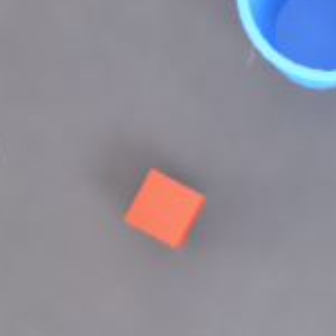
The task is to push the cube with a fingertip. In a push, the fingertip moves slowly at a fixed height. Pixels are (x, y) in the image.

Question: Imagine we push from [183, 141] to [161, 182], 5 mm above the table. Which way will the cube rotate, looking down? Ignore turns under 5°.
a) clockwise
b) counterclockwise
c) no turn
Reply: b
